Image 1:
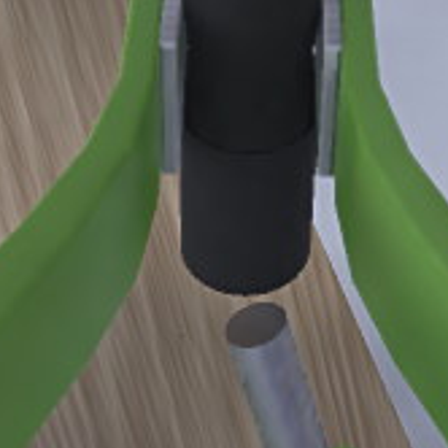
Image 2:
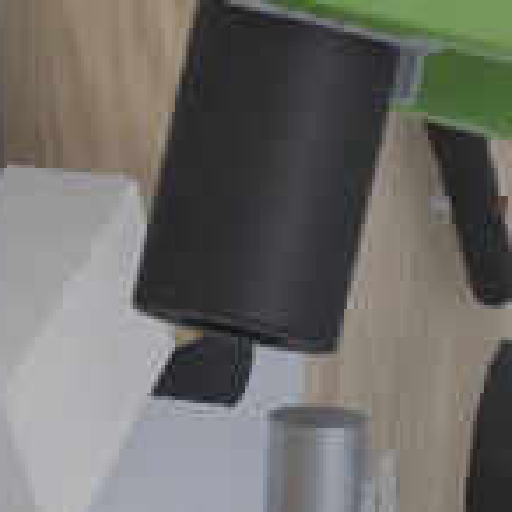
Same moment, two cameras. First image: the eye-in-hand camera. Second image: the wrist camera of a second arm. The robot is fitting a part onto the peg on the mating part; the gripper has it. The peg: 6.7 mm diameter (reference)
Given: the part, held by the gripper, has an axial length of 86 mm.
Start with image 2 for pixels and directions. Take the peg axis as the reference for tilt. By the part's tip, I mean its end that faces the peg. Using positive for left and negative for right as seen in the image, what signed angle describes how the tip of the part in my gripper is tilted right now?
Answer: 10°

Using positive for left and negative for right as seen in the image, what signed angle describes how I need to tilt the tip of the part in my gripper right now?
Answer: -10°

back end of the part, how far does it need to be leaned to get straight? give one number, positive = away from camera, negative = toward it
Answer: -17°

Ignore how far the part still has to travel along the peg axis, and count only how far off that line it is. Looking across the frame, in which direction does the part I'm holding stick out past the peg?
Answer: To the left.

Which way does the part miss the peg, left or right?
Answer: left
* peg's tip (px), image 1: x=255, y=324
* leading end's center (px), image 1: x=245, y=245
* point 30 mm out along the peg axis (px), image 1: x=177, y=84
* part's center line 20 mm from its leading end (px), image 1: x=249, y=105
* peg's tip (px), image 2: x=318, y=416
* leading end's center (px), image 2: x=233, y=330
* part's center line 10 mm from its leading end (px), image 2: x=265, y=183
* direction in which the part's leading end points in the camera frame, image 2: [-0.21, 0.98, 0.02]
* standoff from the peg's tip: 5.5 mm
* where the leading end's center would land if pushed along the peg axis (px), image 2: x=230, y=412
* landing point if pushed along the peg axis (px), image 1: x=258, y=286

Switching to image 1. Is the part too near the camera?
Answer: No

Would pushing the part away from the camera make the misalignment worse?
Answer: Yes
